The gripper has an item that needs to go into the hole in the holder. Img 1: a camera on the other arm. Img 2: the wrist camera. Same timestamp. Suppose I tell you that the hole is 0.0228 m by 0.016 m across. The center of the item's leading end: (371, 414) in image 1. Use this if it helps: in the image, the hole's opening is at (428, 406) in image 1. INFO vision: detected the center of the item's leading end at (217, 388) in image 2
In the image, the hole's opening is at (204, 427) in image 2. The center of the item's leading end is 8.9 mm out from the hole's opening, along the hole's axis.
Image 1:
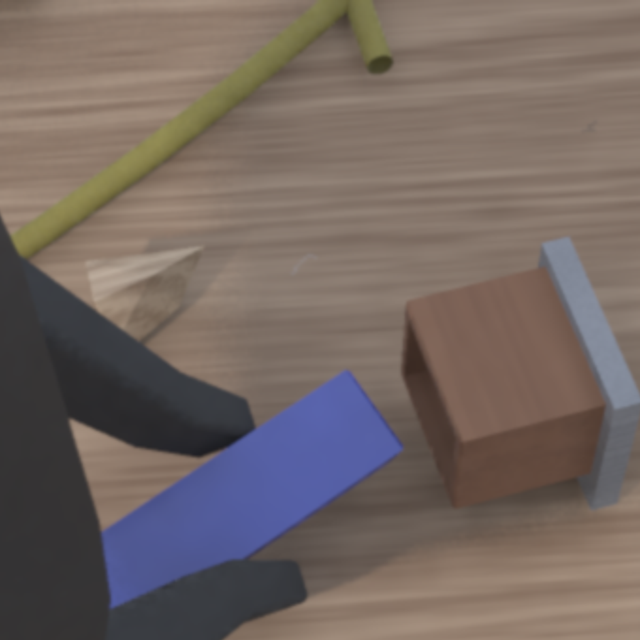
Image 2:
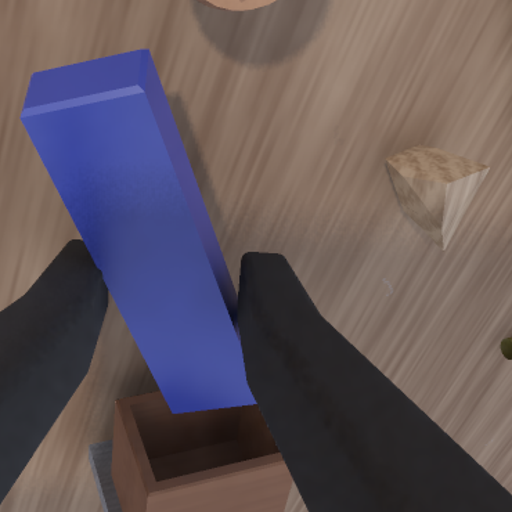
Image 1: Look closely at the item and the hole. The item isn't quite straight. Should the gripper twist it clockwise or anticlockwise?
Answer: anticlockwise
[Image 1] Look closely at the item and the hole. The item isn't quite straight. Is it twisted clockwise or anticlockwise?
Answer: clockwise
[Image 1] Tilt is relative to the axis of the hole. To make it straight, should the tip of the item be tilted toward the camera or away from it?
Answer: The tip should be tilted 10.1° toward the camera.
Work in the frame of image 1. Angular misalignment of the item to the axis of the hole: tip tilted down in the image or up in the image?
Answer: up
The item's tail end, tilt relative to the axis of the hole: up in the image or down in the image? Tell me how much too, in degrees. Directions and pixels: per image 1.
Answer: down, 18.5°
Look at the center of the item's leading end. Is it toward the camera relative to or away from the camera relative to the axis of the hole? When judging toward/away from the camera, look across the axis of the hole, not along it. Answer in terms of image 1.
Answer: away
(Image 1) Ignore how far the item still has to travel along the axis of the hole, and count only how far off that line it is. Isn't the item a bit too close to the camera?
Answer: No
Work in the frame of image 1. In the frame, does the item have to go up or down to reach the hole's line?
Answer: It has to go down in the frame.
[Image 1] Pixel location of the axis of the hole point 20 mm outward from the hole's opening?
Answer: (306, 437)
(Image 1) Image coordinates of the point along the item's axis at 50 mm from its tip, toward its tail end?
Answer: (111, 589)
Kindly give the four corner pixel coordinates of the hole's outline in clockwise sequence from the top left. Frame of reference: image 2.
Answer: (129, 405), (248, 380), (283, 451), (156, 482)
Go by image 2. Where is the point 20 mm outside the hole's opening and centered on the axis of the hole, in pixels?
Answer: (217, 350)
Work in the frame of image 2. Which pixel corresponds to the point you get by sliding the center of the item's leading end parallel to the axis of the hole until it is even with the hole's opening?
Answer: (212, 421)
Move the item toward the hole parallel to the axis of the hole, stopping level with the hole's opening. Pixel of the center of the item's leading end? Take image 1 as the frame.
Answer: (425, 400)
